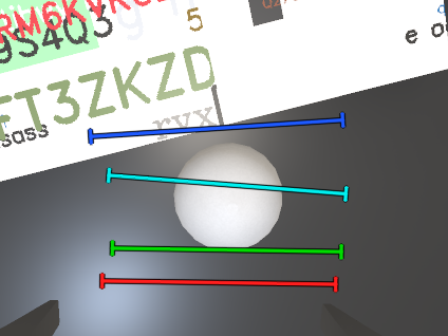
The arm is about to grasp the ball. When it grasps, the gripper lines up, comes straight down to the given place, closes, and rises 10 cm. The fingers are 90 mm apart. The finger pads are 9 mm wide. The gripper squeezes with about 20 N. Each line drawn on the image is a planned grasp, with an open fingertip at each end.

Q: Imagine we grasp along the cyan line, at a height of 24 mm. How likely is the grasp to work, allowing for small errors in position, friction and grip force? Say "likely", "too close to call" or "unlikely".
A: likely
